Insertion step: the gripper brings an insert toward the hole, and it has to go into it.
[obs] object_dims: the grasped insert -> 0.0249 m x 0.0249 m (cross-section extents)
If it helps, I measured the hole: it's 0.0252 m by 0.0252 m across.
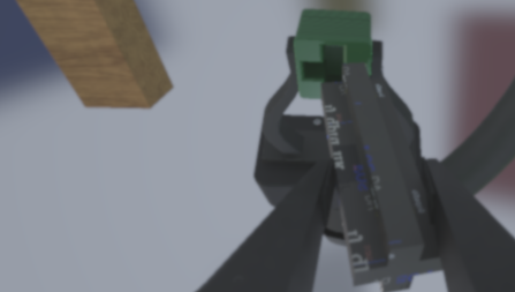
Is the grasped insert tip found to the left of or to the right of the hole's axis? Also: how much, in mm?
right, 8.2 mm
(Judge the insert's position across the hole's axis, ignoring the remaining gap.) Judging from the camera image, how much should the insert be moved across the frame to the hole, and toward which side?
8.2 mm toward the left
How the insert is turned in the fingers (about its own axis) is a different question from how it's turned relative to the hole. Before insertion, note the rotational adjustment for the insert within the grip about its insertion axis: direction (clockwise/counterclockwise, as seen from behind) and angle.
Counterclockwise, 5.3°
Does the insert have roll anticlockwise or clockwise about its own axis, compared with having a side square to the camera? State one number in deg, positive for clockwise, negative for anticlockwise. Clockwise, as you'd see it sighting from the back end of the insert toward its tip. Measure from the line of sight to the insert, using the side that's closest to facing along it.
13.9
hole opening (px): (333, 72)
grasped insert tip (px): (352, 89)
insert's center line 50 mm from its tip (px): (379, 189)
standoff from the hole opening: 11.2 mm
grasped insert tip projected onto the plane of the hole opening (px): (353, 72)
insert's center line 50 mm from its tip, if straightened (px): (346, 192)
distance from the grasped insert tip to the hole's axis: 8.3 mm
